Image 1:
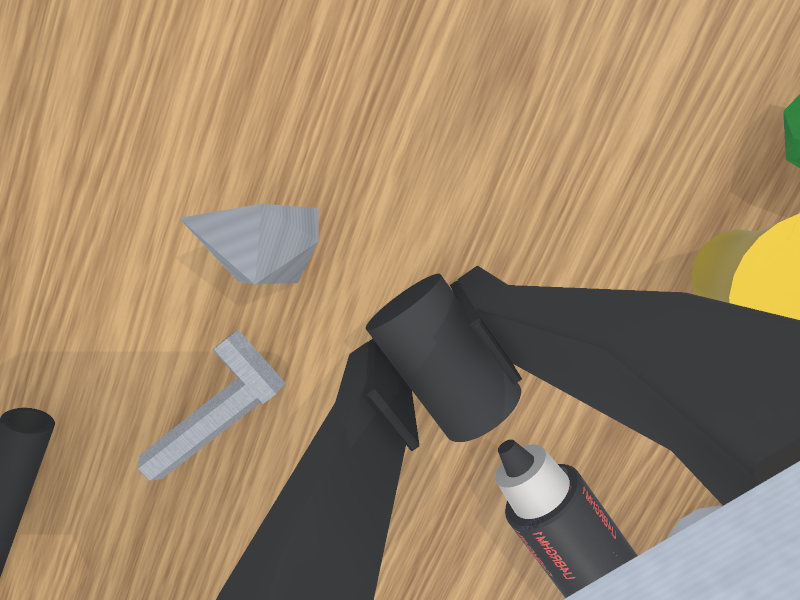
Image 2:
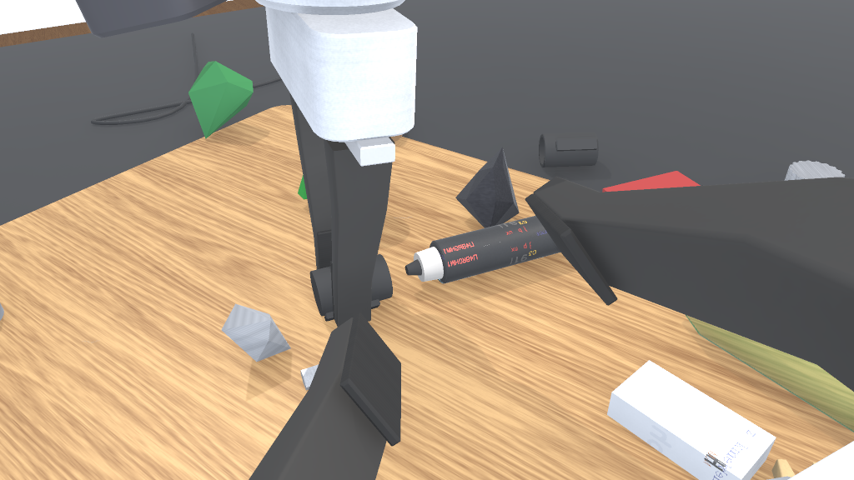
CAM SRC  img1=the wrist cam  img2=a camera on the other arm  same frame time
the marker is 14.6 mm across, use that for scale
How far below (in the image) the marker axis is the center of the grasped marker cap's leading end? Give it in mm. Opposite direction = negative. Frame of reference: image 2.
0

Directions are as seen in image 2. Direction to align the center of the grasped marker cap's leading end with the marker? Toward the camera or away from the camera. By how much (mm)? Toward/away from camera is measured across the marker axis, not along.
Toward, 1 mm
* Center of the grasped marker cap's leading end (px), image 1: [483, 411]
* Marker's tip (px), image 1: [506, 446]
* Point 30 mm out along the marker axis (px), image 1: [429, 340]
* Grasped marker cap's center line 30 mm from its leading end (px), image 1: [404, 303]
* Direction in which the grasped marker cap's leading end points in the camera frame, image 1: [0.58, 0.80, 0.17]
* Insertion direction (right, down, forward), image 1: [0.58, 0.80, 0.17]
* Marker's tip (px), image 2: [406, 270]
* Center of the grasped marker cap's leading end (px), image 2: [385, 275]
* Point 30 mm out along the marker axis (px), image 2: [340, 287]
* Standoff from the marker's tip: 10 mm
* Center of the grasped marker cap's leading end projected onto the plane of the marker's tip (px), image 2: [406, 270]
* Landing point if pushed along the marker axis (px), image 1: [507, 444]
